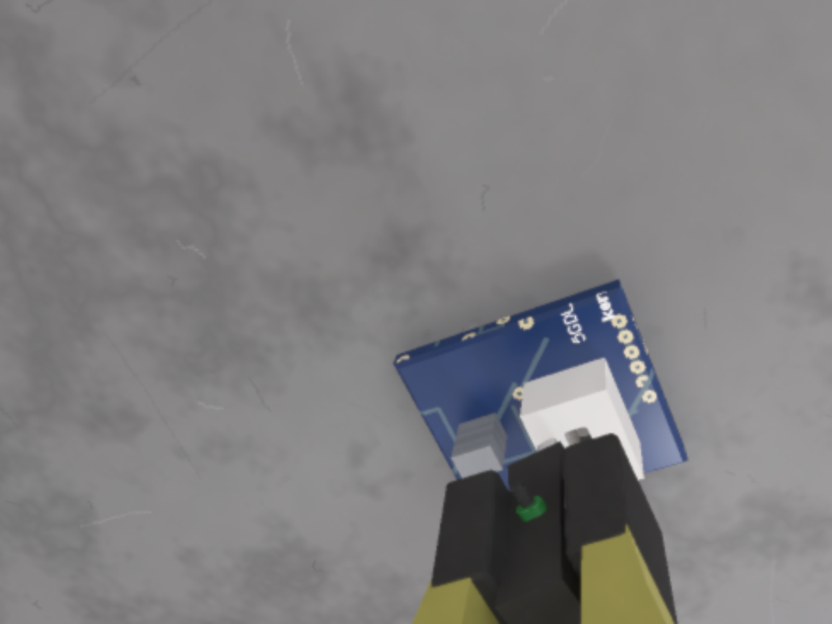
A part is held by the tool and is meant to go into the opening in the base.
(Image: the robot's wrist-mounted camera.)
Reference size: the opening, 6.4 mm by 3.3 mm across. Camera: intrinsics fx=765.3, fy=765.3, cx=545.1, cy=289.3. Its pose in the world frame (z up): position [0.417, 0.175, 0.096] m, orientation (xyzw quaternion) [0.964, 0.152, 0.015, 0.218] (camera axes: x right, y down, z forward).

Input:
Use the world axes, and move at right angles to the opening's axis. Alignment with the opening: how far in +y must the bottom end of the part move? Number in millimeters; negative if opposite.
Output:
0.4
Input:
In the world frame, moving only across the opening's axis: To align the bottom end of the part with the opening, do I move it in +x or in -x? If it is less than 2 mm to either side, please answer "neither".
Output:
+x
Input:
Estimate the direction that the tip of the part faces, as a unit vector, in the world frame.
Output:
[-0.02, -0.03, -1.00]
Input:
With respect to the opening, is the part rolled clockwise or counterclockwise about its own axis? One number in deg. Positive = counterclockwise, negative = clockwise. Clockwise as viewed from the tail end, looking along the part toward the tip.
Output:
8
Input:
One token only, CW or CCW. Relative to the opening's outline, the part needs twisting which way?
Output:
CW
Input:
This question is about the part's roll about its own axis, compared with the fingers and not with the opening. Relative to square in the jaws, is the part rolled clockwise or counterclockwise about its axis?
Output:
Counterclockwise
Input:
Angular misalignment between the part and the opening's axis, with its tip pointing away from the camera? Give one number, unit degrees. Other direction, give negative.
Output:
1
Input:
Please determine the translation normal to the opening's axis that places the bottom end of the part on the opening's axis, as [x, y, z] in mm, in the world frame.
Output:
[3.7, 0.4, 0.0]
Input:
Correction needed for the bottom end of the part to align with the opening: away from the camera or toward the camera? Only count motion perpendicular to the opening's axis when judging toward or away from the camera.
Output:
Away
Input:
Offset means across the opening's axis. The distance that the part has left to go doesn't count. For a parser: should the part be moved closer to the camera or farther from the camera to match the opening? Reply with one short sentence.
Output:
It should be moved farther from the camera.
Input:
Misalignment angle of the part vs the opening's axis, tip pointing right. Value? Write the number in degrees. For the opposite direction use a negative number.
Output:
-1
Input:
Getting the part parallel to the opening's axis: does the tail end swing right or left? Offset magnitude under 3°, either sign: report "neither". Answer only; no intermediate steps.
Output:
neither
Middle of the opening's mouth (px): (583, 447)
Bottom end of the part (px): (555, 450)
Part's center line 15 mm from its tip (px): (555, 529)
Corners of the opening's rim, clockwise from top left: (562, 432), (586, 425), (603, 462), (579, 469)
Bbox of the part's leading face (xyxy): [542, 436, 569, 463]
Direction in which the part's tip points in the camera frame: [0.01, -0.41, 0.91]
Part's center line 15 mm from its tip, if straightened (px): (552, 531)
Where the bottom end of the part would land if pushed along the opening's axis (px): (556, 442)
